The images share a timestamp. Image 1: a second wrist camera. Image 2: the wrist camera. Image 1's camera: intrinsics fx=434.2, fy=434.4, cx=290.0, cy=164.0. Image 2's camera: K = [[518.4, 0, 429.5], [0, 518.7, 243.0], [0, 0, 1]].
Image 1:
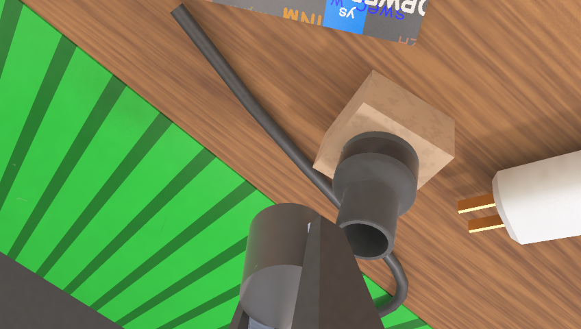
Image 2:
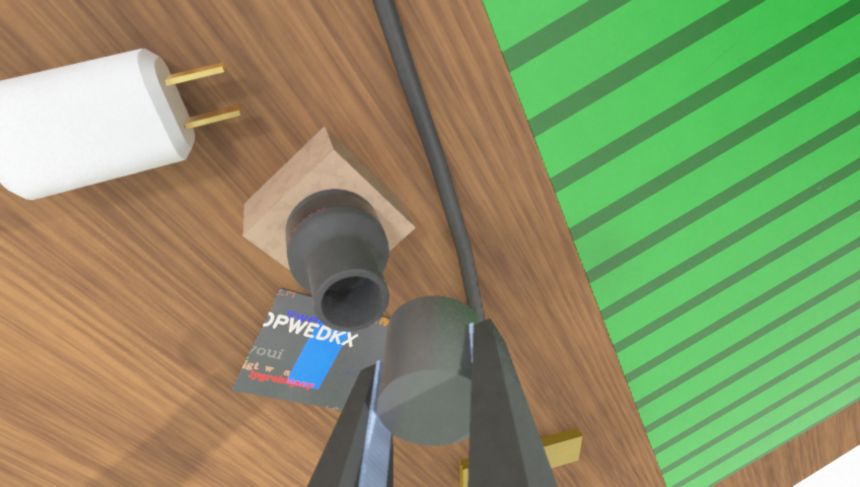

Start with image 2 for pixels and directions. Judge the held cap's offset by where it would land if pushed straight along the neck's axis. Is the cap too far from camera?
Yes
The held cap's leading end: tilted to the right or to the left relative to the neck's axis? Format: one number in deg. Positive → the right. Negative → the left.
17.3
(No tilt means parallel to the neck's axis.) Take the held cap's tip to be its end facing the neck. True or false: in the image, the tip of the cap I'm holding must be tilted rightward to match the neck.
False
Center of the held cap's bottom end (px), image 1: (288, 234)
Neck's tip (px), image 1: (362, 240)
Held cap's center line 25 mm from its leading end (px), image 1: (286, 294)
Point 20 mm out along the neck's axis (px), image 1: (352, 292)
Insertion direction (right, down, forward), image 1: [0.28, -0.63, 0.72]
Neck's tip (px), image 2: (352, 302)
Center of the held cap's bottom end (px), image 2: (434, 332)
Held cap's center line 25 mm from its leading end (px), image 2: (433, 404)
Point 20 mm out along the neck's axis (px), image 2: (365, 352)
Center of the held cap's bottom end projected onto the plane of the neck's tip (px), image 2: (429, 321)
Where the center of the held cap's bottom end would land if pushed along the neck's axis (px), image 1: (292, 222)
